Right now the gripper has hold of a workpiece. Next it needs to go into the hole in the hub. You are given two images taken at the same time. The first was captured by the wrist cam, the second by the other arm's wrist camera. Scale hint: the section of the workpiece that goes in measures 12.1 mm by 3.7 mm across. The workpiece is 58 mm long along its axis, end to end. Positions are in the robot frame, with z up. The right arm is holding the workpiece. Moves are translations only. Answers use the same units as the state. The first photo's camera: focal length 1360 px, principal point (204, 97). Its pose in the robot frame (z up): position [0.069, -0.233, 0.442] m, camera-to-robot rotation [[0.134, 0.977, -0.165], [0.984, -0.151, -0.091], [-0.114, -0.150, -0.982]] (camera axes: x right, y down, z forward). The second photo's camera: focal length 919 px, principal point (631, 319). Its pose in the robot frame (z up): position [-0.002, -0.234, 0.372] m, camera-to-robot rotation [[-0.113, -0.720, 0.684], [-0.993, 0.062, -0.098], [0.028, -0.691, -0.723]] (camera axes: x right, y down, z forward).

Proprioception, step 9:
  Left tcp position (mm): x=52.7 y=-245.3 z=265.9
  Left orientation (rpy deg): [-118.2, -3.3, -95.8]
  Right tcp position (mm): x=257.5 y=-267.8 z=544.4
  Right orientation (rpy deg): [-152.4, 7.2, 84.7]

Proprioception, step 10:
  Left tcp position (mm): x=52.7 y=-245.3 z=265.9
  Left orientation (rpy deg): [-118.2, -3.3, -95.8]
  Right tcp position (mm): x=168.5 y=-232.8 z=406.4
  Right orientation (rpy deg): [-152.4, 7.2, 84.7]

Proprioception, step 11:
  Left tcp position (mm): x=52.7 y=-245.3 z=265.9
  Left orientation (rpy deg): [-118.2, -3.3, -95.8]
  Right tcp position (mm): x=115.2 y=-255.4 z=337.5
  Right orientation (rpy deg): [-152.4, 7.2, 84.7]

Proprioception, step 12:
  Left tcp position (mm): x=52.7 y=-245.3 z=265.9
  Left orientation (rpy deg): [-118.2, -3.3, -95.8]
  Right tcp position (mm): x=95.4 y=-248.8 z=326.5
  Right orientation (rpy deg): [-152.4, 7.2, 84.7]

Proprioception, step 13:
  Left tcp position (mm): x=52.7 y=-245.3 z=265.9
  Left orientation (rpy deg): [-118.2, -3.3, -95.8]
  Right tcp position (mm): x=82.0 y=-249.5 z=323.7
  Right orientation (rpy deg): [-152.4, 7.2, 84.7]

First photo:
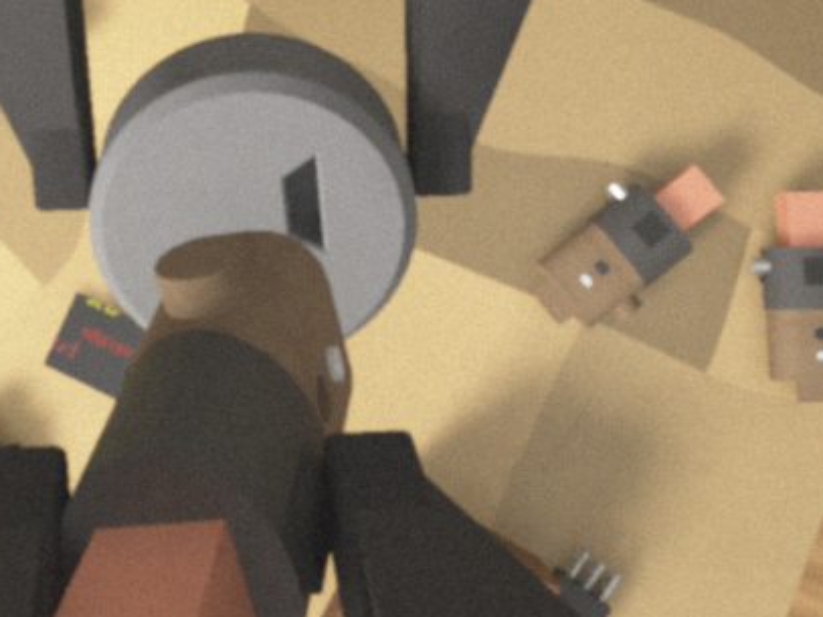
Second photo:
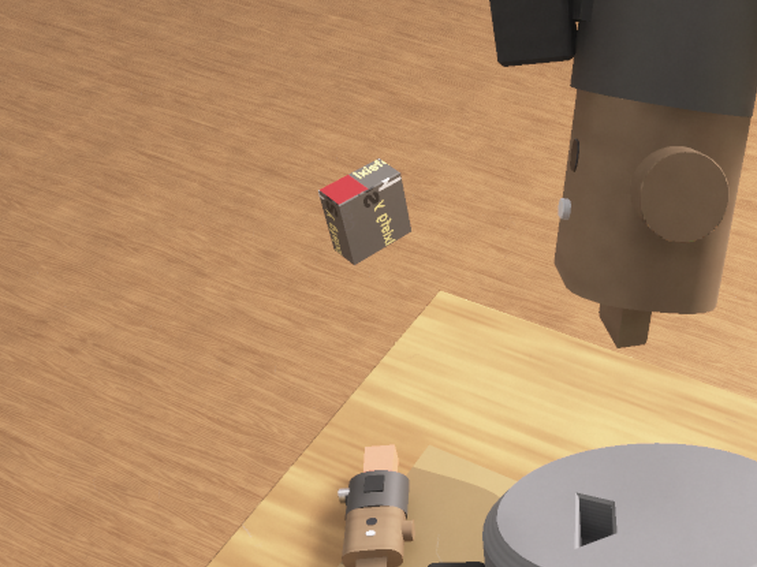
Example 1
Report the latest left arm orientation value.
[-118.2, -3.3, -95.8]
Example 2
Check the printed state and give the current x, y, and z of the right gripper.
x=82.0 y=-249.5 z=323.7
